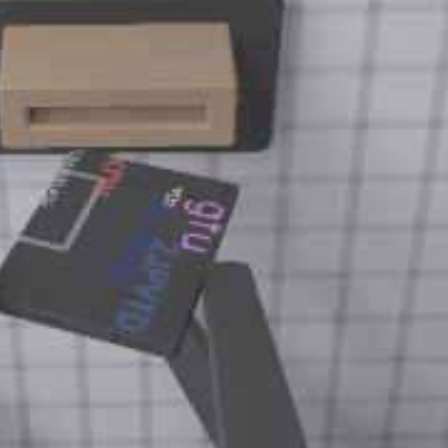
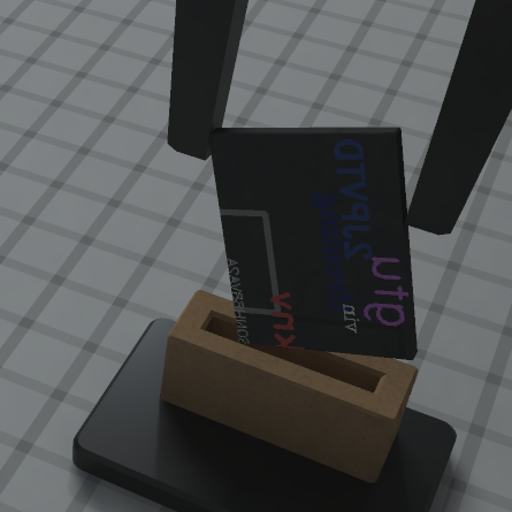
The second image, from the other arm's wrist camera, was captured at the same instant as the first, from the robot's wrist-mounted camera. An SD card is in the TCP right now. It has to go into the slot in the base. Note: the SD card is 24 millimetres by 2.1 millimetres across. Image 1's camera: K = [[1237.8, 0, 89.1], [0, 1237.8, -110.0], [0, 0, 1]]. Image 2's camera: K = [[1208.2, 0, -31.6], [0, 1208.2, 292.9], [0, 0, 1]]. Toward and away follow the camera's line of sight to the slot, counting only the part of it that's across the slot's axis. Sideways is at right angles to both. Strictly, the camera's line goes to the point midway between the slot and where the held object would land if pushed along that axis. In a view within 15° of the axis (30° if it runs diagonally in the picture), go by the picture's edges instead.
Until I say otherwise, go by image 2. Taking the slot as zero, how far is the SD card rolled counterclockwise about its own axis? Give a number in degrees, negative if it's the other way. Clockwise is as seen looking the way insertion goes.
-0.5

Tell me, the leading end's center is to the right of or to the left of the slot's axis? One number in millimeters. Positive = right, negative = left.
4.3

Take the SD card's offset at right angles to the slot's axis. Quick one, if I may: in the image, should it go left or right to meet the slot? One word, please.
left

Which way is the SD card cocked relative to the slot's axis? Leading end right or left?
right

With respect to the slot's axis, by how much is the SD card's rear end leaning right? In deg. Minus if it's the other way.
-17.2

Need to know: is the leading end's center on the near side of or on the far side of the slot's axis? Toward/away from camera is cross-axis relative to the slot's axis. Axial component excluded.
near side

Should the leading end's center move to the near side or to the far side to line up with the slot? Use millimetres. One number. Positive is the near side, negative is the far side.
-4.6

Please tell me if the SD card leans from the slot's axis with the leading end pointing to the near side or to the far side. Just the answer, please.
near side

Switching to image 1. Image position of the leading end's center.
[154, 171]

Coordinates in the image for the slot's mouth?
[117, 118]

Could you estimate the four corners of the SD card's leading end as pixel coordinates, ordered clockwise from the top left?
[73, 147], [239, 184], [238, 196], [73, 159]

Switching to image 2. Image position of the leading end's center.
[325, 348]

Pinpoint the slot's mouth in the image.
[291, 350]

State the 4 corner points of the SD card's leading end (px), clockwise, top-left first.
[244, 335], [417, 353], [413, 361], [239, 343]

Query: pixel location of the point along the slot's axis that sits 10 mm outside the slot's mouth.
[303, 301]

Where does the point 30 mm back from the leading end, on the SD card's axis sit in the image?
[302, 144]

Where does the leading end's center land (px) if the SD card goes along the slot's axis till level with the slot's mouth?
[316, 380]

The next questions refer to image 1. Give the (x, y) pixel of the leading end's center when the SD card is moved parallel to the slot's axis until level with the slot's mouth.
[152, 137]

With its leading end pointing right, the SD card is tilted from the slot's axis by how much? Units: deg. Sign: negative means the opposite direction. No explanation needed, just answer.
18.6

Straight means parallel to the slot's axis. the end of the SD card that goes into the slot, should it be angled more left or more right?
left
